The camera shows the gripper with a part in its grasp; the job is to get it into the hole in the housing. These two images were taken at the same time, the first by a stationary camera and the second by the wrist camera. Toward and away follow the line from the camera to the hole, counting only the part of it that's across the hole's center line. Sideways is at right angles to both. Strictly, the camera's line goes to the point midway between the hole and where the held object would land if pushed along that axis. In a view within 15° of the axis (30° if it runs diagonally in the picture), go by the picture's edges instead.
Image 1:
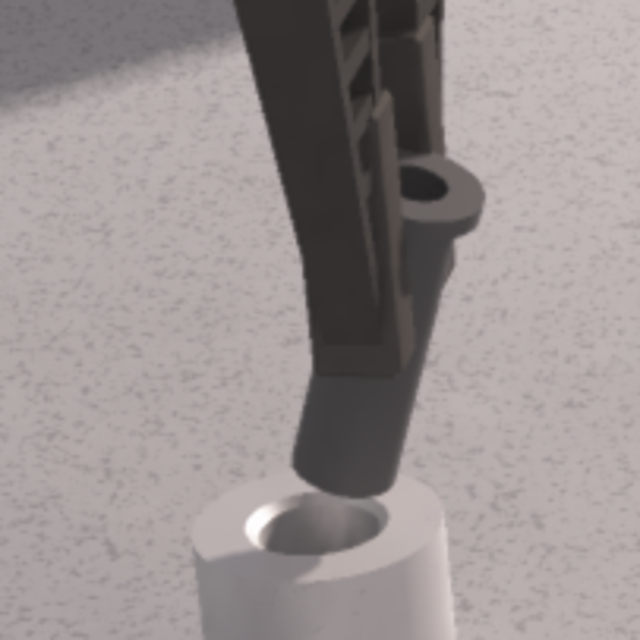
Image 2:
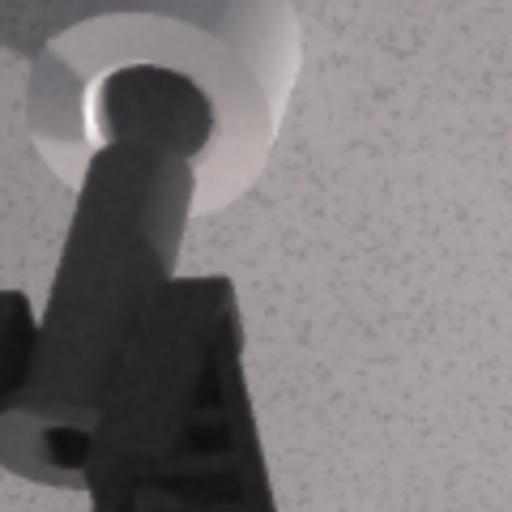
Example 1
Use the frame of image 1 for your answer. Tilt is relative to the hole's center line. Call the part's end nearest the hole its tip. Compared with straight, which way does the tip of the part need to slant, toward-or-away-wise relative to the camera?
Toward the camera
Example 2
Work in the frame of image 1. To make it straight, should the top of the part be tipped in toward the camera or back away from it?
It should be tipped 7.1 degrees back away from the camera.
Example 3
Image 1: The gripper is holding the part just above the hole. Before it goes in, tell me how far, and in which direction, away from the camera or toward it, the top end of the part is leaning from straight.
7.1 degrees, toward the camera
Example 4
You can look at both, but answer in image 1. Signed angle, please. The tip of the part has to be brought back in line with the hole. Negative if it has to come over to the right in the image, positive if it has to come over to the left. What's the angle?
-16.3°
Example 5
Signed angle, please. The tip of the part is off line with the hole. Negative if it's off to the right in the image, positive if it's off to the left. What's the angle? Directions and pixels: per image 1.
16.3°
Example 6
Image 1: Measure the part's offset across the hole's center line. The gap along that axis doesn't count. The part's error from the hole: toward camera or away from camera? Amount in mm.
Toward camera, 0.9 mm.
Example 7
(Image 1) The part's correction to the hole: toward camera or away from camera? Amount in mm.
Away from camera, 0.9 mm.
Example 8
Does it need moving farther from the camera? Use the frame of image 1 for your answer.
Yes.
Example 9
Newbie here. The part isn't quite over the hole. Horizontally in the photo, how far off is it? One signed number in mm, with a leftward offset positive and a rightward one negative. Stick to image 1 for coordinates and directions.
-2.8 mm
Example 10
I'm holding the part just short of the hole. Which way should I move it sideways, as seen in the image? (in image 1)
Left.
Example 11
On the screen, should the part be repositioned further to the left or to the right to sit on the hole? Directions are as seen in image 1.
It should be repositioned further to the left.
